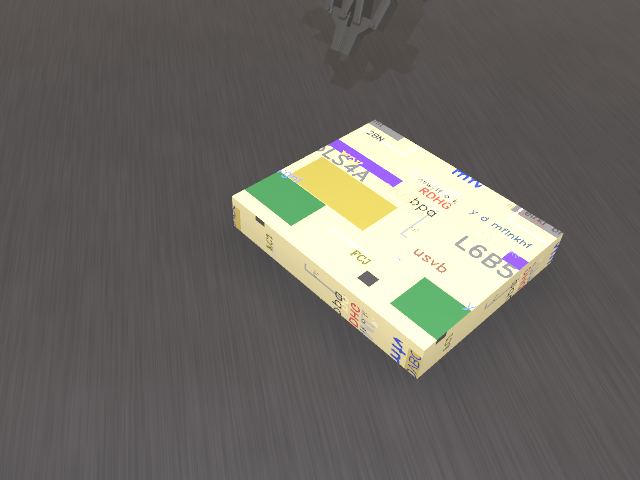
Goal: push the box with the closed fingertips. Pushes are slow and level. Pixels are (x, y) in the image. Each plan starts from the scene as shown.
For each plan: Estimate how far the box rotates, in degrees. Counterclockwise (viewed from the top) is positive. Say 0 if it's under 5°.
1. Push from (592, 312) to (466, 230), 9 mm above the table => 25
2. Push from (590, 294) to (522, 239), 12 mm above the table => 13
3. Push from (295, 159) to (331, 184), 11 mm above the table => 0
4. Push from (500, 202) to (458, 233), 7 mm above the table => -8
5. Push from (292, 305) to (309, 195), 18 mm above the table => -29
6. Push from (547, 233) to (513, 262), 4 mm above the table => -11
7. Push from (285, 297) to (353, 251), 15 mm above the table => 0
